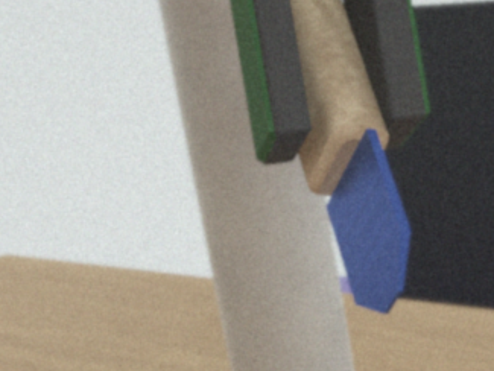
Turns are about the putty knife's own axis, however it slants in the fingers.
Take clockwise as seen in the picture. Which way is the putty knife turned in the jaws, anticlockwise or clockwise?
Clockwise
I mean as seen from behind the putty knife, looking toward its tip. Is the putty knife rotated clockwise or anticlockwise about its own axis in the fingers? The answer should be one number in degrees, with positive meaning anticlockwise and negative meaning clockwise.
18
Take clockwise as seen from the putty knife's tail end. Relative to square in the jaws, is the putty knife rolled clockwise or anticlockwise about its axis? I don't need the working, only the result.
Anticlockwise
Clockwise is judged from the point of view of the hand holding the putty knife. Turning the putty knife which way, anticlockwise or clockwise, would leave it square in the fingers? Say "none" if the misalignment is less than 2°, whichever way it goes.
Clockwise
